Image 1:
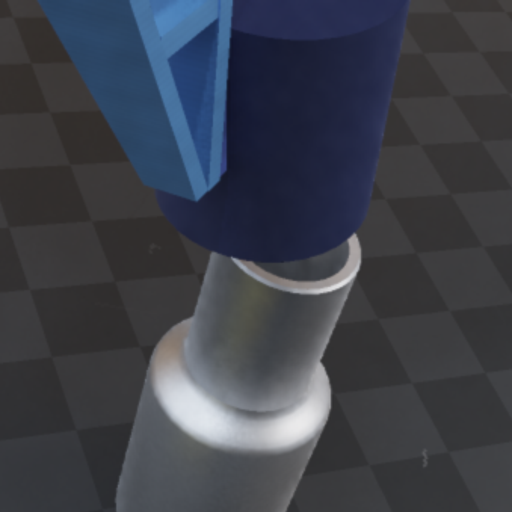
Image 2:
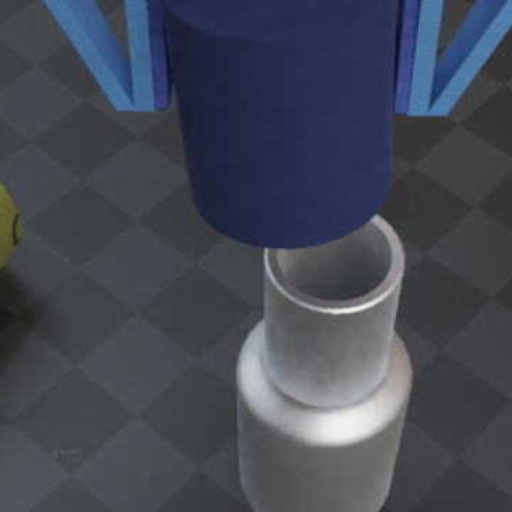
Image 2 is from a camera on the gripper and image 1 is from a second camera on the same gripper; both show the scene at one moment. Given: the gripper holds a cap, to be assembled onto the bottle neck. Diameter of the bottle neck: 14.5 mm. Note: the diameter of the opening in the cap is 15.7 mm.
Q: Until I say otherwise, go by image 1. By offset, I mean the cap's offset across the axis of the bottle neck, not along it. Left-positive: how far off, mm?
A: 4.2 mm
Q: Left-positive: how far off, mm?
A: 4.2 mm
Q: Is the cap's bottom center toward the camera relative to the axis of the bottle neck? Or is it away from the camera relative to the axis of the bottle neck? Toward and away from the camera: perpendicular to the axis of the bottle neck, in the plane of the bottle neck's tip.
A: toward
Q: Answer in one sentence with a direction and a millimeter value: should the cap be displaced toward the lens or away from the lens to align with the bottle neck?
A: It should be displaced 3.7 mm away from the lens.
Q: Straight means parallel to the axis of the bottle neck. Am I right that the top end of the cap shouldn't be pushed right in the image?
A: No
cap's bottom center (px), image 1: (262, 189)
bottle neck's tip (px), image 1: (292, 238)
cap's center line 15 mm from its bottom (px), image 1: (277, 48)
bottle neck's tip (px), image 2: (334, 254)
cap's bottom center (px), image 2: (290, 181)
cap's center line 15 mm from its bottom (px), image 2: (282, 49)
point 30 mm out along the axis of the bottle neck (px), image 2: (355, 19)
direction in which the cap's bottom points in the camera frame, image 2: [0.08, 0.63, 0.78]
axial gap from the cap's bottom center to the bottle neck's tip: 7.6 mm
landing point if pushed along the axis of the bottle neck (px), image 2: (288, 230)
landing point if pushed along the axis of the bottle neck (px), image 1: (243, 248)
